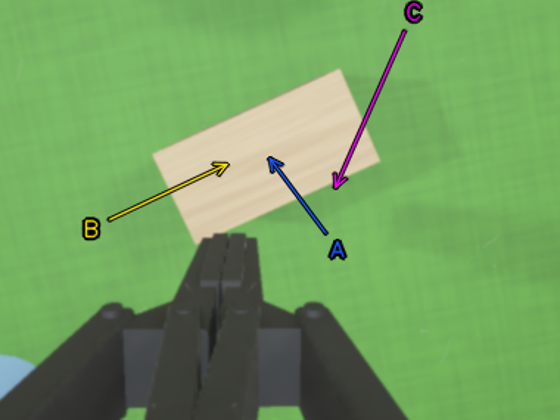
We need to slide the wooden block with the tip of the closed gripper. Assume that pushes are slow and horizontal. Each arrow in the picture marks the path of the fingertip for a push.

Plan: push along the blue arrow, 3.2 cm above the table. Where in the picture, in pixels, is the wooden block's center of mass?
(266, 150)

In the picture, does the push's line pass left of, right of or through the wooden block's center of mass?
Through it

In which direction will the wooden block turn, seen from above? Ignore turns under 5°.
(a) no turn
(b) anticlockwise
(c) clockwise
a
